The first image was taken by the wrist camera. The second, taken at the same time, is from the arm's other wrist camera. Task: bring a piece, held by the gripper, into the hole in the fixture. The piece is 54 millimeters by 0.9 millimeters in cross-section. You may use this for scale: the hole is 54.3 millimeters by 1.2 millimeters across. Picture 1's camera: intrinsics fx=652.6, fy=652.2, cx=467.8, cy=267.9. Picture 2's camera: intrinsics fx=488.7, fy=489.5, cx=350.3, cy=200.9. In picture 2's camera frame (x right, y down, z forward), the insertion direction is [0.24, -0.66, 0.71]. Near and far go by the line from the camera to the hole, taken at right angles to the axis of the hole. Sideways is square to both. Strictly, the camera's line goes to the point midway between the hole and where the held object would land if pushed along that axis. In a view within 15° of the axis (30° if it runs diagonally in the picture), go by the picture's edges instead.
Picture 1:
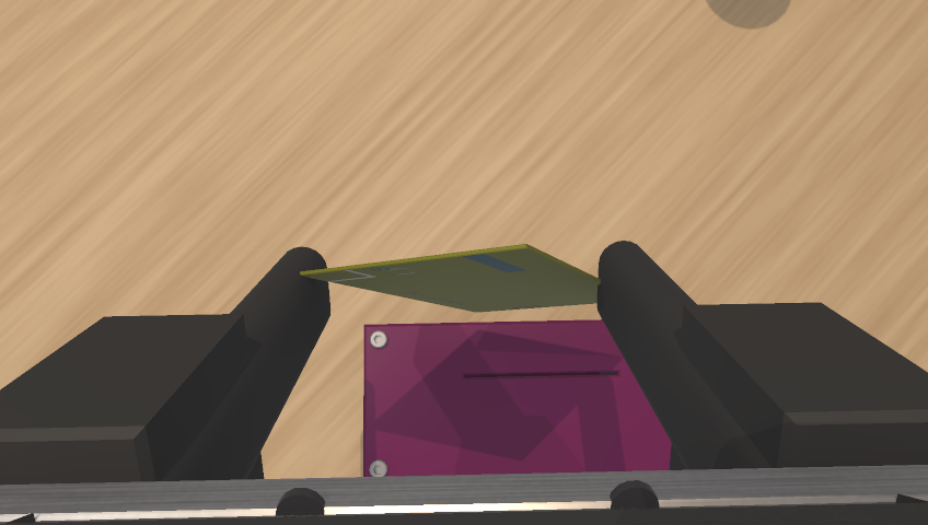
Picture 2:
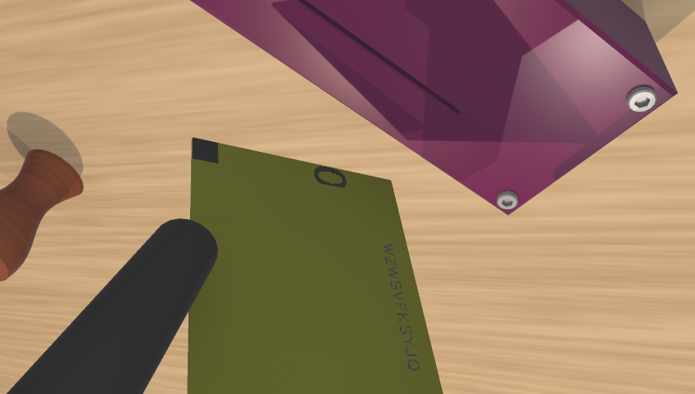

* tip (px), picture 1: (552, 305)
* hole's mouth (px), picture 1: (540, 374)
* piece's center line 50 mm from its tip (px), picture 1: (482, 284)
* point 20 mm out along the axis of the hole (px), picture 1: (547, 374)
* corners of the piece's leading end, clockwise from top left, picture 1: (480, 309), (633, 297), (633, 300), (480, 312)
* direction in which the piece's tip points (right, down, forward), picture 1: [0.47, 0.15, 0.87]
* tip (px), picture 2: (302, 161)
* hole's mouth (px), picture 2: (376, 54)
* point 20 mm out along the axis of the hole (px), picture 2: (358, 94)
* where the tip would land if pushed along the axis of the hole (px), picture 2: (330, 107)
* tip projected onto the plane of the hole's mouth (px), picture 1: (543, 312)
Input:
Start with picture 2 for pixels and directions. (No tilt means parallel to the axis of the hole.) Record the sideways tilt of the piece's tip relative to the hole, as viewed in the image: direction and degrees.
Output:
Left, 27°
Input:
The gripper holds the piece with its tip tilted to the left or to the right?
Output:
The tip is tilted to the left.
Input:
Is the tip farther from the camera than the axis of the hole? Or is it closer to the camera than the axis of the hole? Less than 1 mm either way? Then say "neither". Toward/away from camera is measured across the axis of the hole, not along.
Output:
farther
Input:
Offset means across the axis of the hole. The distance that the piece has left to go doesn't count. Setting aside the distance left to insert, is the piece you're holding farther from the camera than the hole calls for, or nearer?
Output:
Farther
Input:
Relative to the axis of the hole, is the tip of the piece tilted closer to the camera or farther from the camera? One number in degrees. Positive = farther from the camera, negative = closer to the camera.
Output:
-6
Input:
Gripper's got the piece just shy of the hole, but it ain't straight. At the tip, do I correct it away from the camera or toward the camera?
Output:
Away
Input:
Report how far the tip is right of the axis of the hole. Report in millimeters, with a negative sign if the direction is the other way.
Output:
-4.9
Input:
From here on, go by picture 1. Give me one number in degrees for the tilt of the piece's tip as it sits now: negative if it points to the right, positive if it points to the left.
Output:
-28°
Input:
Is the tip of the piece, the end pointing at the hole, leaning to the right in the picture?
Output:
Yes
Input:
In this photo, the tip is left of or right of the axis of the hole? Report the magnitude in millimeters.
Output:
right, 1.4 mm
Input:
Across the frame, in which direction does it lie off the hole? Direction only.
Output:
right
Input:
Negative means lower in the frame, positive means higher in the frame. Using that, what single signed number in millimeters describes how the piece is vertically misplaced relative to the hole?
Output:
+21.7 mm
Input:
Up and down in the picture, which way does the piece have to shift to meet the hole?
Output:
Down
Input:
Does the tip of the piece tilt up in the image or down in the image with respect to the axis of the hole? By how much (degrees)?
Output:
down, 1 degree
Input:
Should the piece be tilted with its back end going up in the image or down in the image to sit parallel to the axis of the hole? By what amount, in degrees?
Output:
down, 1 degree
